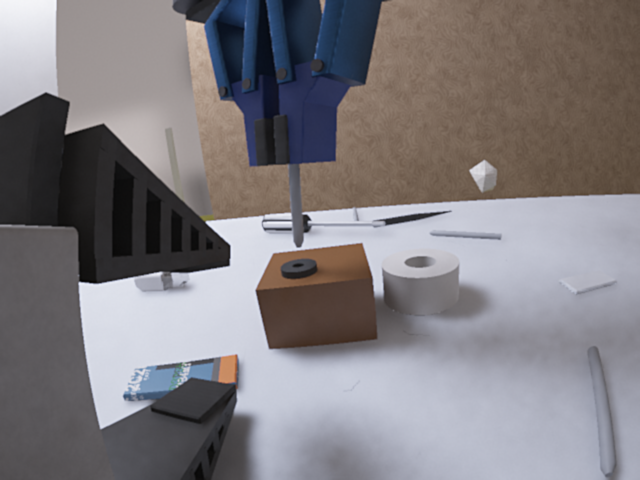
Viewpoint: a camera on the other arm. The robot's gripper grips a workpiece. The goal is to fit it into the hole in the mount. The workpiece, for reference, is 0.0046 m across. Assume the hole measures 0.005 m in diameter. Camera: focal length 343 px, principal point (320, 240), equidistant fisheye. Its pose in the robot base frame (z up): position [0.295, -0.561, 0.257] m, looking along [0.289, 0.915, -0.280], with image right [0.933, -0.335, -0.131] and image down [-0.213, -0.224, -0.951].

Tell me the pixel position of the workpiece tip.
(298, 247)
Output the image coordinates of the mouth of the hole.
(298, 265)
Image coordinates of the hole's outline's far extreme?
(298, 263)
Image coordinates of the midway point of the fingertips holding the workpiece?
(292, 163)
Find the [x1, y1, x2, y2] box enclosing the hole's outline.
[292, 262, 304, 267]
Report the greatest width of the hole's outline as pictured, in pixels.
12
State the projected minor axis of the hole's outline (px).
4
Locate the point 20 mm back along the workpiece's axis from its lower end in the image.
(295, 199)
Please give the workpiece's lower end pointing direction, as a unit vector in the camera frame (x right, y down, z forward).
[0.05, 0.97, 0.24]
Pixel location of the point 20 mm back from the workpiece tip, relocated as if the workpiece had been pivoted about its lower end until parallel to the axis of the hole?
(291, 200)
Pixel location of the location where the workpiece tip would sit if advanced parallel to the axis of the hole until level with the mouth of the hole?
(301, 263)
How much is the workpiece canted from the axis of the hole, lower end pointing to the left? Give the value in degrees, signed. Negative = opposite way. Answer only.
+5
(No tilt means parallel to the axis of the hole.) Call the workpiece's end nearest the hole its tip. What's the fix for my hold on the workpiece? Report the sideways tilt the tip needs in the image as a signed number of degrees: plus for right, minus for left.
5°
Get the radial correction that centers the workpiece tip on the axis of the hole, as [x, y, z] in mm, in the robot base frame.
[-1.7, -1.2, 0.0]
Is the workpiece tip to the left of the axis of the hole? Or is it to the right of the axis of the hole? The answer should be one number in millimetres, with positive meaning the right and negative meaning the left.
+1
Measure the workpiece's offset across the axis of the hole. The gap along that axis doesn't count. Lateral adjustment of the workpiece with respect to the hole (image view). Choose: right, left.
Left
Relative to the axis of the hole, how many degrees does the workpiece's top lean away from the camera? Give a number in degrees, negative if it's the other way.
+2
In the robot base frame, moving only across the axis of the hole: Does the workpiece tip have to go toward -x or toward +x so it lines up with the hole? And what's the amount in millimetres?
2 mm -x
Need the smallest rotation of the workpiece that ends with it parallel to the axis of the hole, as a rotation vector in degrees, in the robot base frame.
[1, -5, 0]
